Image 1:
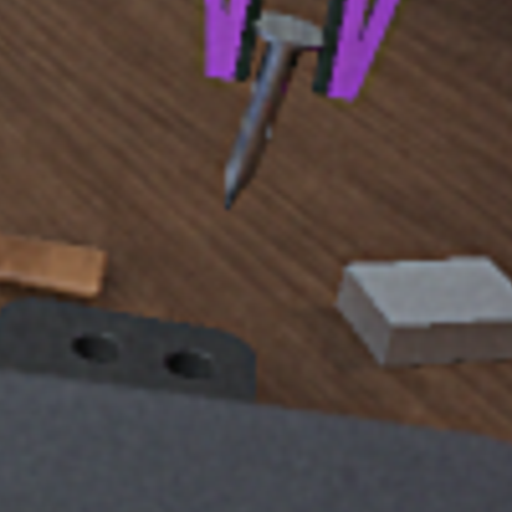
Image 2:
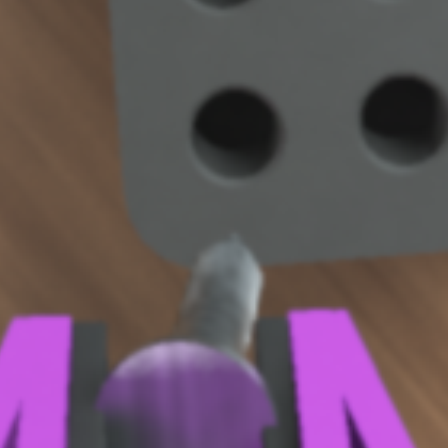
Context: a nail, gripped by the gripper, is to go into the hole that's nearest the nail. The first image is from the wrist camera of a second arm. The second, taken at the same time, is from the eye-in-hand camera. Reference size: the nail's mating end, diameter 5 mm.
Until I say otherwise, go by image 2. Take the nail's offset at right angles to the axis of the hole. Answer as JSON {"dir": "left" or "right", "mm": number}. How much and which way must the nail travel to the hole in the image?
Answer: {"dir": "right", "mm": 1}

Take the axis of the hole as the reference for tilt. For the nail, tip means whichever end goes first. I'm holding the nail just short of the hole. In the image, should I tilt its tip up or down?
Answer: Down

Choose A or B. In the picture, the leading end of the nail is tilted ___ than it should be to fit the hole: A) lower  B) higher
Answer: B

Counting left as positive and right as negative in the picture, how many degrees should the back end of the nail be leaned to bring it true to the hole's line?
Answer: -8°

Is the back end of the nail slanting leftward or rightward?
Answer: It slants leftward.
